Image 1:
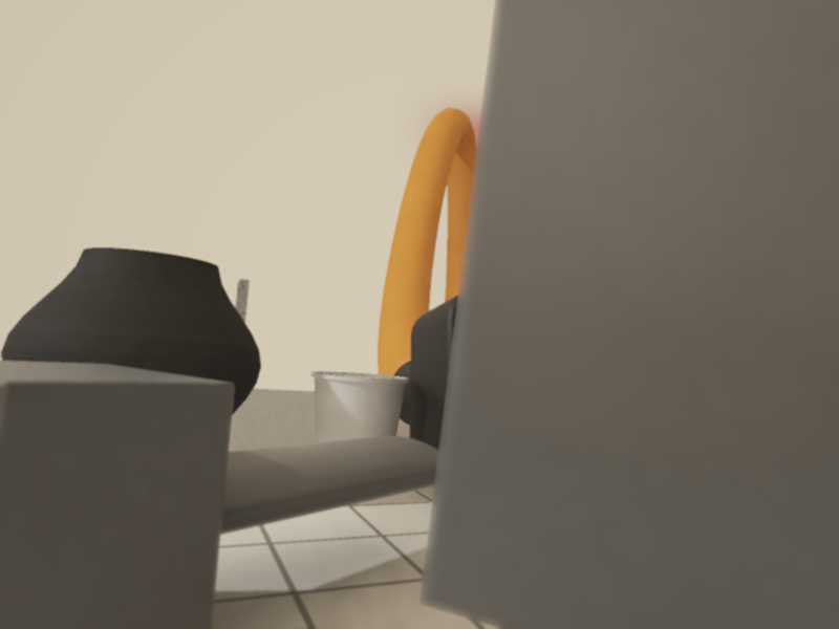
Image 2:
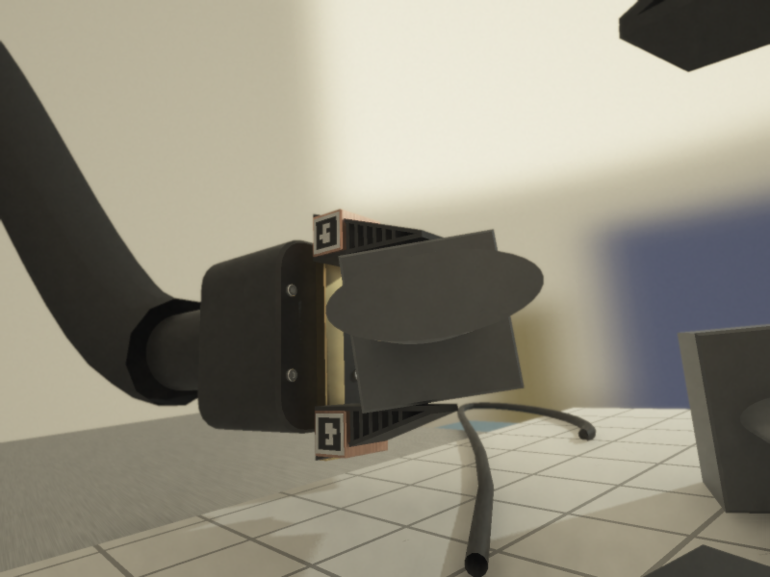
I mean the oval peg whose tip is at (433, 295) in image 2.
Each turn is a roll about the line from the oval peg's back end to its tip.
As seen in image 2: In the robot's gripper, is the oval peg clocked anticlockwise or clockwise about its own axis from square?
Anticlockwise
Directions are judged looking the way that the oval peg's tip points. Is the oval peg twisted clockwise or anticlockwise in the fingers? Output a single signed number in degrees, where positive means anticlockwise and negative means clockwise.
-6.9
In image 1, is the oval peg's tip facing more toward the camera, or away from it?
Away
